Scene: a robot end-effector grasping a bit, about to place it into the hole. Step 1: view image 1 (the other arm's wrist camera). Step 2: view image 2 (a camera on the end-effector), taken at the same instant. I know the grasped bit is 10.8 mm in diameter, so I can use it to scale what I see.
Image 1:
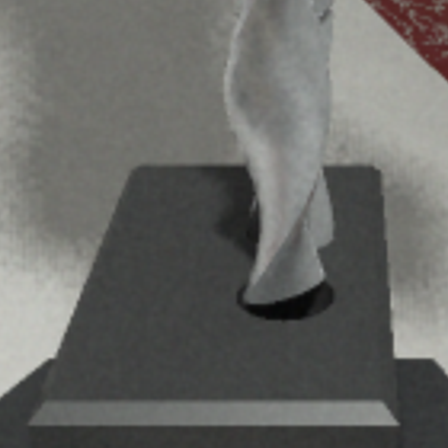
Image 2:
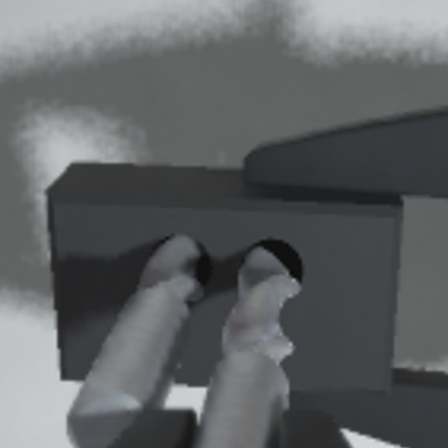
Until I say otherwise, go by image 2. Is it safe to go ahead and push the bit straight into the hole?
Yes. It's lined up and straight, so slide it straight in.
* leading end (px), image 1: [284, 286]
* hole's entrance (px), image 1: [285, 295]
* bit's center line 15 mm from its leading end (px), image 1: [280, 158]
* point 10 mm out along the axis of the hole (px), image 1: [282, 213]
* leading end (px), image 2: [271, 272]
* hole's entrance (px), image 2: [272, 269]
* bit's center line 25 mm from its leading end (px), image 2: [261, 323]
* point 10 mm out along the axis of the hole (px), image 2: [268, 288]
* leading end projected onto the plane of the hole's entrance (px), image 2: [272, 270]
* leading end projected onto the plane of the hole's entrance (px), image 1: [284, 295]
